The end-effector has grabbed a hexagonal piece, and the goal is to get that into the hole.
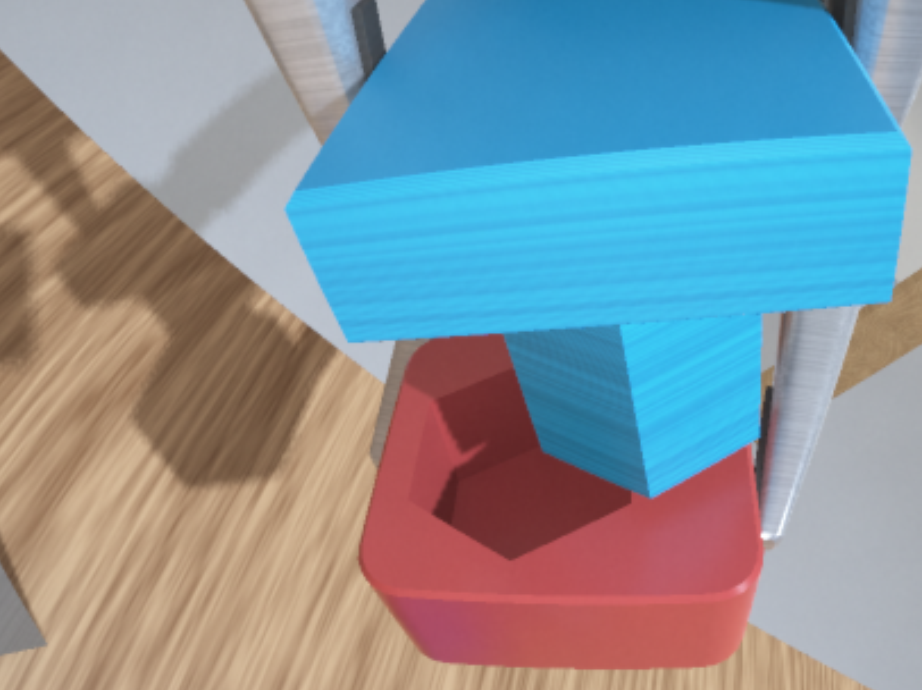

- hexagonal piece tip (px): x=649, y=397
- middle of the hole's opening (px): x=522, y=450
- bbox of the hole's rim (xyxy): [410, 364, 631, 553]
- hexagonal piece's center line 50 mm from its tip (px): x=604, y=98
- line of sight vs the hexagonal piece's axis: 40.2 degrees
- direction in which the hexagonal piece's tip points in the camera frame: [0.11, 0.75, 0.65]
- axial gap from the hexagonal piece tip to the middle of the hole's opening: 4.1 mm
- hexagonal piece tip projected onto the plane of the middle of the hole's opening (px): x=649, y=414
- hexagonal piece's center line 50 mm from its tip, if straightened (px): x=643, y=95
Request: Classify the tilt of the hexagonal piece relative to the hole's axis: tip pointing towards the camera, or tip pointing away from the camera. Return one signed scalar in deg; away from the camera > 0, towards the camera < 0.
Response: -0.7
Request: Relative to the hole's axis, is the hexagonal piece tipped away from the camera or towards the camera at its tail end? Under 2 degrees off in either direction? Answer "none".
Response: none
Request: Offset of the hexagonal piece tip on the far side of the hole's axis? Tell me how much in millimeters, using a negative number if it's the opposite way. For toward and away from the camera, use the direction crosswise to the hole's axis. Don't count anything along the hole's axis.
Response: 4.0
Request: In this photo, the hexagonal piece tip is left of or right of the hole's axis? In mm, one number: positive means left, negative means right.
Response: -20.0
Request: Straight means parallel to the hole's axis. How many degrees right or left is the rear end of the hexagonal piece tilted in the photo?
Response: 4.8° left.
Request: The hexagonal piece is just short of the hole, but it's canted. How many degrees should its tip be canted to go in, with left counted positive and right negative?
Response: +4.8°
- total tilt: 4.8 degrees
